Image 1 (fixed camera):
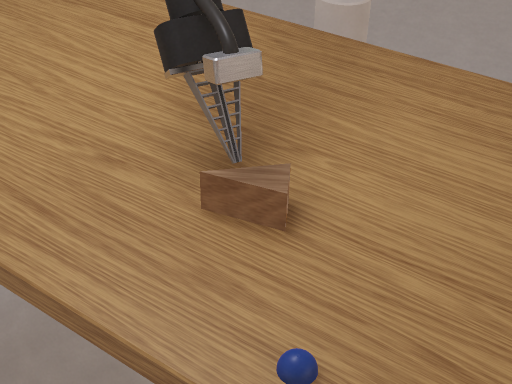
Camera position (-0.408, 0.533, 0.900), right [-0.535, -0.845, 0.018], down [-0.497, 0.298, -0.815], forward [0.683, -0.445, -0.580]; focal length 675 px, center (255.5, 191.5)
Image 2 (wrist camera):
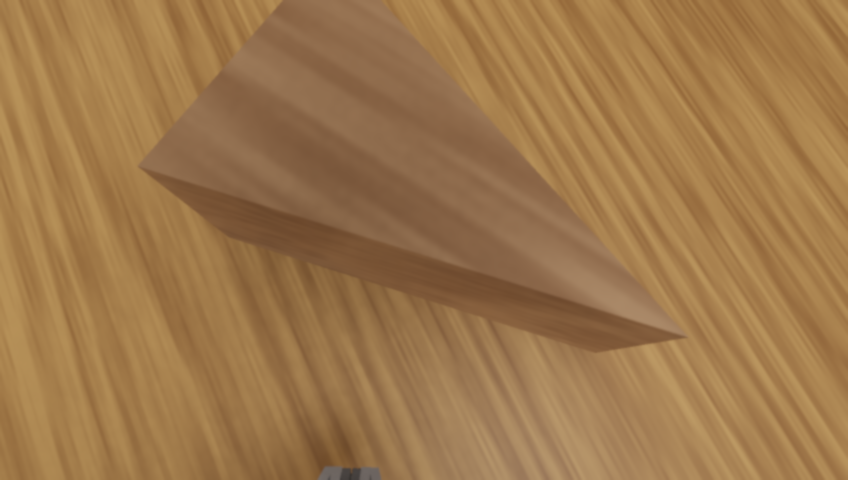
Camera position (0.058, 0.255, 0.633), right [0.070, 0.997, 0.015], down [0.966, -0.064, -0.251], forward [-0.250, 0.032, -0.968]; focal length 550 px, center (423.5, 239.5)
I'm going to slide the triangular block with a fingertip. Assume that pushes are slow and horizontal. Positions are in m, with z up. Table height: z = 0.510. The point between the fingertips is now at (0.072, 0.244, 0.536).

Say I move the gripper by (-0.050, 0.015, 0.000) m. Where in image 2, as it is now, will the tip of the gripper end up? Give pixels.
(420, 183)

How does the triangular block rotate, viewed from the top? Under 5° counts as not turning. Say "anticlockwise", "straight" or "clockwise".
anticlockwise

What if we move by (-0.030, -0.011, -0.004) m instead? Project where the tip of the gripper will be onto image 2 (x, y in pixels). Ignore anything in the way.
(288, 304)
